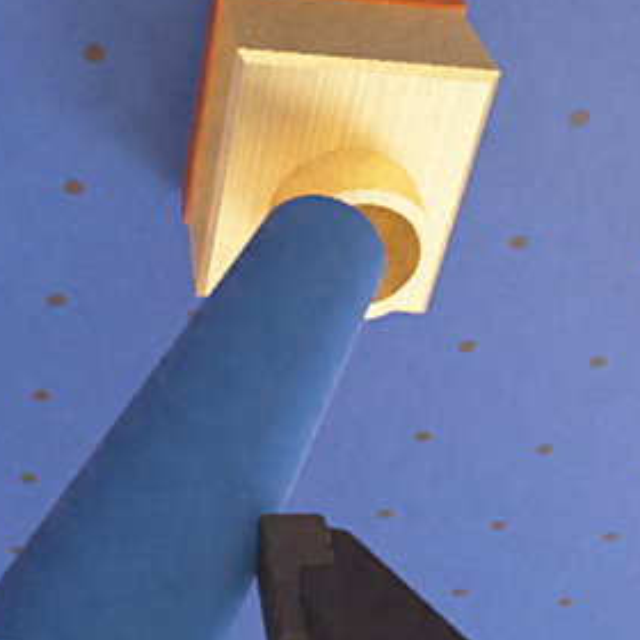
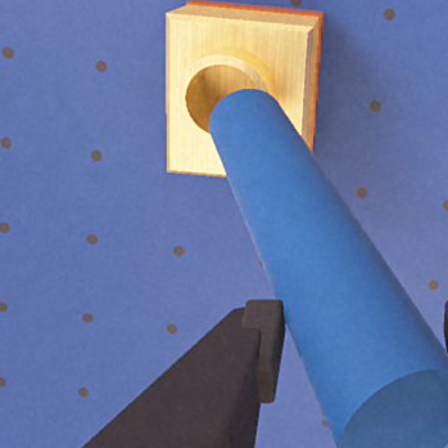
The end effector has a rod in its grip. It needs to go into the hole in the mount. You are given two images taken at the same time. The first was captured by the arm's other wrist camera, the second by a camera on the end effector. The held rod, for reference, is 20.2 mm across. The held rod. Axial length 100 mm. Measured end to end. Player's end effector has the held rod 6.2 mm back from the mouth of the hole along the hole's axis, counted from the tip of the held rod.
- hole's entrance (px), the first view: (356, 257)
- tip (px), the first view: (318, 256)
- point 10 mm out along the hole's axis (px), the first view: (368, 295)
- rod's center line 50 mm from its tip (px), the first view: (223, 422)
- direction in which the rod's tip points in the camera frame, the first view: [0.37, -0.37, 0.85]
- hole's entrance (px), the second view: (222, 101)
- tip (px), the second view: (247, 123)
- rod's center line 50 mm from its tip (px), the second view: (302, 227)
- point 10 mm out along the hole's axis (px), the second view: (214, 111)
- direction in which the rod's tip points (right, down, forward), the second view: [-0.37, -0.45, 0.81]
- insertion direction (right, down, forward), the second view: [0.00, -0.31, 0.95]
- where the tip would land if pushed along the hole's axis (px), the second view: (251, 117)
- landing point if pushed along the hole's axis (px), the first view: (312, 233)

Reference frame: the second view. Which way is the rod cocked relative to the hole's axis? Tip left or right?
left

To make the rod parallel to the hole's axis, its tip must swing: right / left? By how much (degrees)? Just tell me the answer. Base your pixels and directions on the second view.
right, 22°

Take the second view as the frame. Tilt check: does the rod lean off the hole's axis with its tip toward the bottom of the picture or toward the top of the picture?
up

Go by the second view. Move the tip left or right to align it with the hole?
left

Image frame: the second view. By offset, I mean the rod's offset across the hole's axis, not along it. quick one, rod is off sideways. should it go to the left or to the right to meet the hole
to the left

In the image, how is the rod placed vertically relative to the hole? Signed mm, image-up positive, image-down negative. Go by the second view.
-4.6 mm

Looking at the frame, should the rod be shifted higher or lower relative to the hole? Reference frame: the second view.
Higher

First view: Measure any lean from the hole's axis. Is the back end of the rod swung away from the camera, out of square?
No

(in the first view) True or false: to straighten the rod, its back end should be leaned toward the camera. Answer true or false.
false
